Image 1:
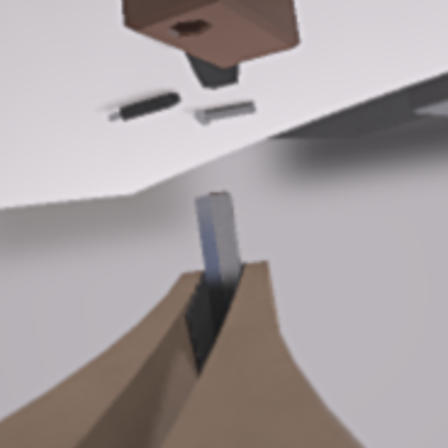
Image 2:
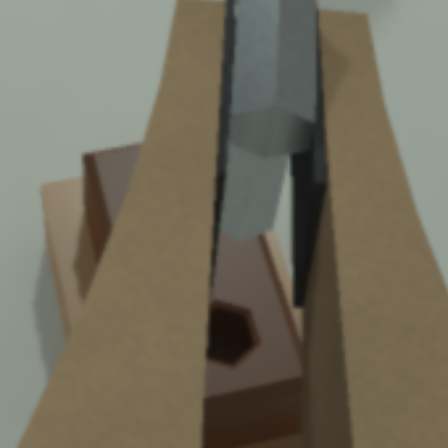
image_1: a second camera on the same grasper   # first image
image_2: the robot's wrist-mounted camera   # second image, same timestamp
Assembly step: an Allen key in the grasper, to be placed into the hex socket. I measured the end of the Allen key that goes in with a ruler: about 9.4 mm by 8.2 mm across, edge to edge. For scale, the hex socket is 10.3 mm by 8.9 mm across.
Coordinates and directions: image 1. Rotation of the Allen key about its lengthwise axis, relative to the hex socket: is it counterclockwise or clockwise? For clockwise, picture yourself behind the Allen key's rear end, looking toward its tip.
clockwise
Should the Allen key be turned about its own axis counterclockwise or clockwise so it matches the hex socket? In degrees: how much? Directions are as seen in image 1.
19° counterclockwise
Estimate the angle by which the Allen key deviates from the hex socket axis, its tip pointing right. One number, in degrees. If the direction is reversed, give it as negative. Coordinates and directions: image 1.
0
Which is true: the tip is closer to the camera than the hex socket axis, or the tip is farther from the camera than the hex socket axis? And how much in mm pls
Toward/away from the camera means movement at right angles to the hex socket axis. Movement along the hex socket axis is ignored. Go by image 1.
2.9 mm closer
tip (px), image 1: (212,194)
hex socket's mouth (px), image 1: (189,28)
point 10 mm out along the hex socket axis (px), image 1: (194,65)
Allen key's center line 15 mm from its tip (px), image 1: (221,256)
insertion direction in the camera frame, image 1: [-0.14, -0.99, -0.07]
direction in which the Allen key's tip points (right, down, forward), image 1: [-0.14, -0.99, -0.07]
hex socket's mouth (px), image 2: (224,333)
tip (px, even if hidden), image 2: (241,212)
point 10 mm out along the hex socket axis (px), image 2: (229,305)
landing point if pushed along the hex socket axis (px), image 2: (217,349)
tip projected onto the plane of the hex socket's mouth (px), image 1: (190,24)
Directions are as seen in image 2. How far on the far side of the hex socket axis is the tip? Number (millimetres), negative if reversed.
-2.9
